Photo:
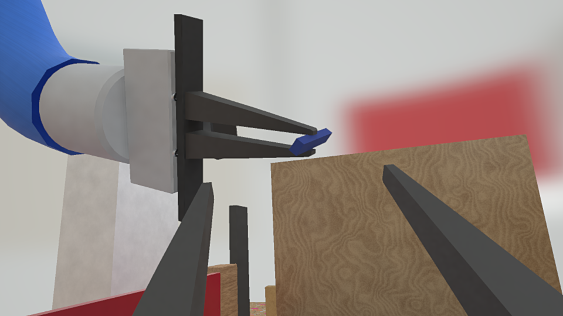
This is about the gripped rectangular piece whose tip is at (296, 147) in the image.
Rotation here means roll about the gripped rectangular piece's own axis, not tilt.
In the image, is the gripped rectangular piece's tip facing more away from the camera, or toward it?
Toward
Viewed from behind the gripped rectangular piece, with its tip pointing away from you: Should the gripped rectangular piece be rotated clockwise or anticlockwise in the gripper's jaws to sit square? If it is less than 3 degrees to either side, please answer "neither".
Clockwise
